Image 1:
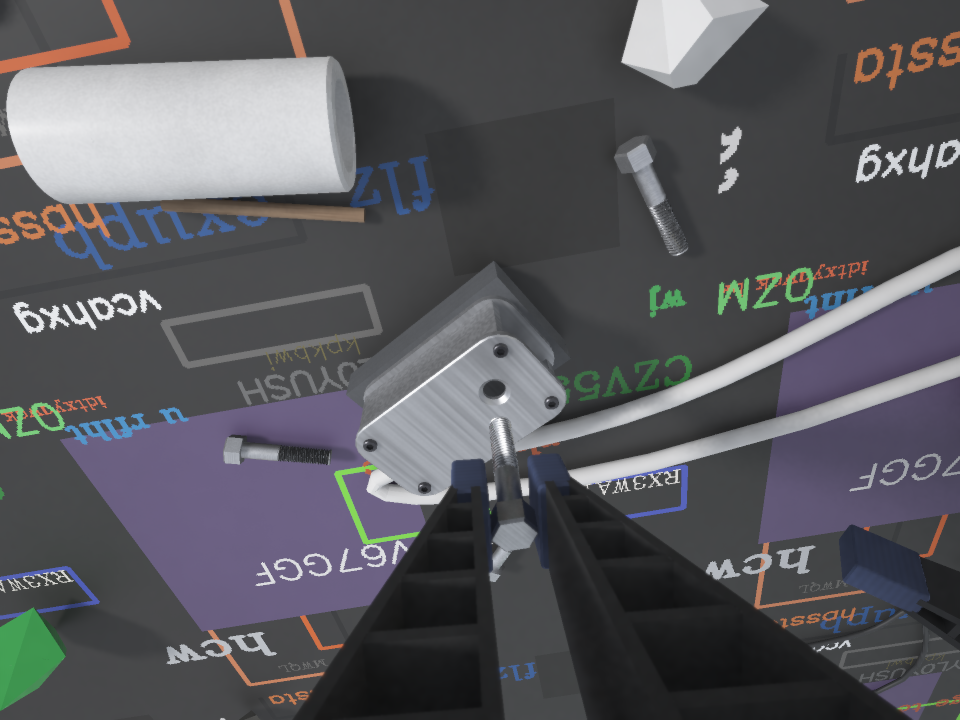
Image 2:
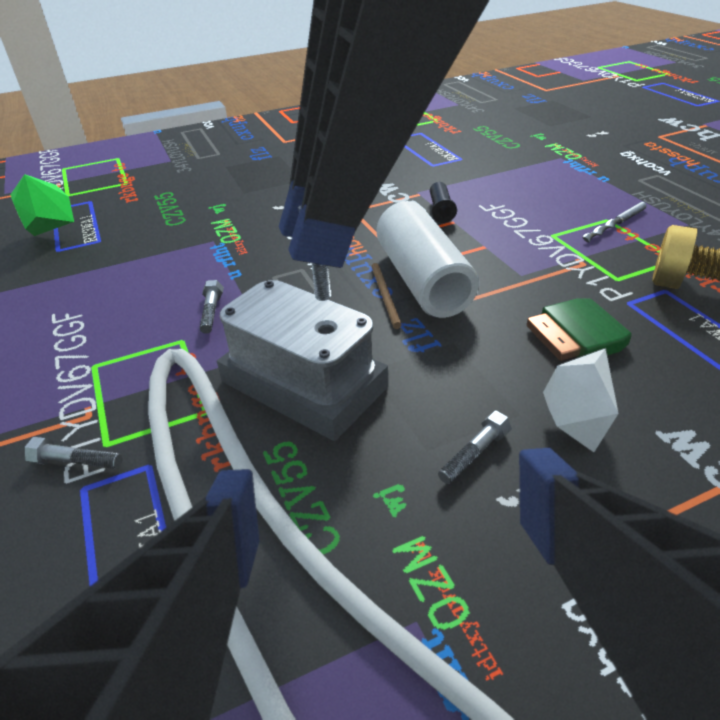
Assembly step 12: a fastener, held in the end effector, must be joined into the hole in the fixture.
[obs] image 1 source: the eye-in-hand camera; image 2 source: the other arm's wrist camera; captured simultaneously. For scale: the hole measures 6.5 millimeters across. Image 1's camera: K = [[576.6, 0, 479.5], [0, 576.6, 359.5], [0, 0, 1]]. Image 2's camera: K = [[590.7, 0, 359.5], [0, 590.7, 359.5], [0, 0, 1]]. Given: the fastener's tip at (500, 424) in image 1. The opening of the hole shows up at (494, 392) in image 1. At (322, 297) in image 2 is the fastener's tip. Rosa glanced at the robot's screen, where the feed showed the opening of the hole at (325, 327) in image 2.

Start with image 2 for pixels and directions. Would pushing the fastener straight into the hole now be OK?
Yes. It's lined up and straight, so push it straight in.
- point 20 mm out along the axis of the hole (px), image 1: (500, 438)
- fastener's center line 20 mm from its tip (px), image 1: (507, 479)
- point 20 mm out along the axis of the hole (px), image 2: (321, 283)
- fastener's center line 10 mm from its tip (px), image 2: (320, 274)
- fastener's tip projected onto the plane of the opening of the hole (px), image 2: (325, 327)
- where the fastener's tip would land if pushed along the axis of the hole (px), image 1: (495, 392)
